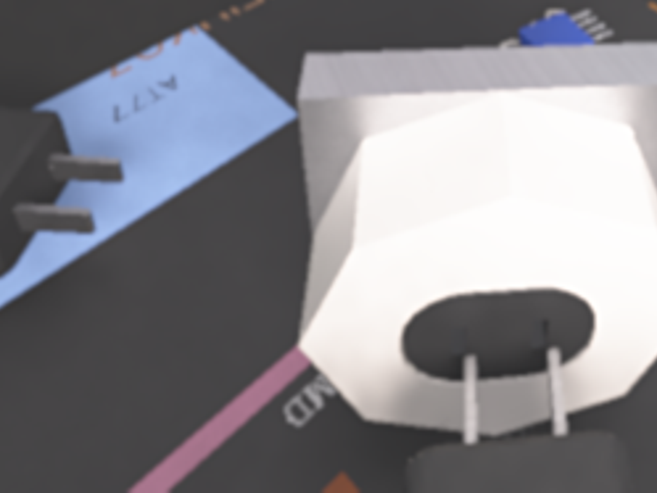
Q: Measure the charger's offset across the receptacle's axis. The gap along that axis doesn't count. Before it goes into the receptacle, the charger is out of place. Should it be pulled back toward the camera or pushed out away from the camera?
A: Pulled back
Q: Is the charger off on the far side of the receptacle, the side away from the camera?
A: Yes
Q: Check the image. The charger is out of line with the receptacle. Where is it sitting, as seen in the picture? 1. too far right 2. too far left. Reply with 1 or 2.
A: 1
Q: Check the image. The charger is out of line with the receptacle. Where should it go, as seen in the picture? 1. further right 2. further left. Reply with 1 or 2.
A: 2
